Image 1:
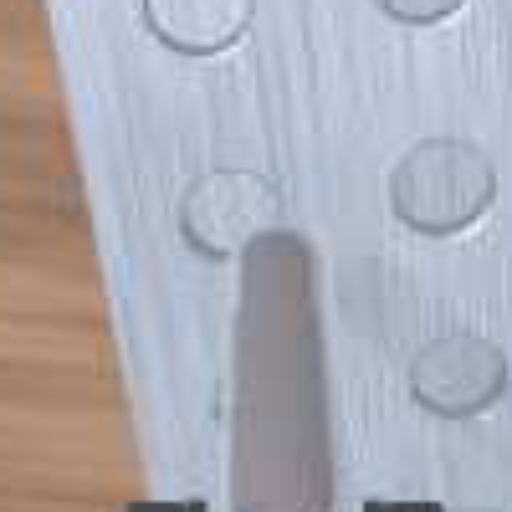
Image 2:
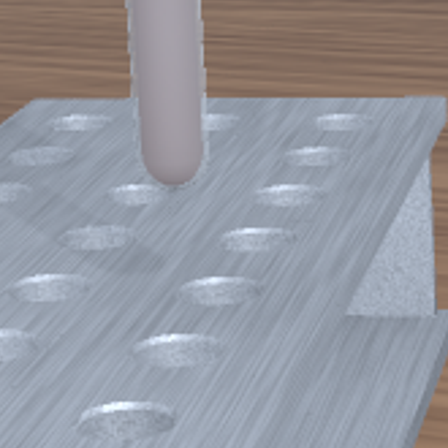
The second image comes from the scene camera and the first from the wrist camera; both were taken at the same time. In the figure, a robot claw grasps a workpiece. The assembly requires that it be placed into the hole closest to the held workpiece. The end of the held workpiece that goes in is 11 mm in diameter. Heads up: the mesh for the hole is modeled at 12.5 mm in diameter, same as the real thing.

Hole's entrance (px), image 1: [232, 220]
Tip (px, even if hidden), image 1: [275, 250]
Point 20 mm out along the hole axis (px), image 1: [230, 283]
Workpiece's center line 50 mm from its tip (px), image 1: [280, 459]
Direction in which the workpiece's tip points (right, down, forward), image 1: [0.00, -0.55, 0.83]
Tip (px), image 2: [174, 189]
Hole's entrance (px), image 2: [219, 290]
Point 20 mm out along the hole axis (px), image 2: [212, 162]
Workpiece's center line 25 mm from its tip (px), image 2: [165, 26]
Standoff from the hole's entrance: 16.2 mm
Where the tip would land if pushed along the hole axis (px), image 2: [181, 293]
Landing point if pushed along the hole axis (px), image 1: [273, 201]
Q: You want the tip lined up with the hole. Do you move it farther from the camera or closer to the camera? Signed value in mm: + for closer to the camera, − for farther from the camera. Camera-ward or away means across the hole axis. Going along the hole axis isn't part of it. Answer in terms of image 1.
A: -2.6
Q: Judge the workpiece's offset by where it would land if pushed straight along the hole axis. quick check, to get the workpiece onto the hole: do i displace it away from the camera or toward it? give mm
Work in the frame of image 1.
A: away from the camera, 2.6 mm
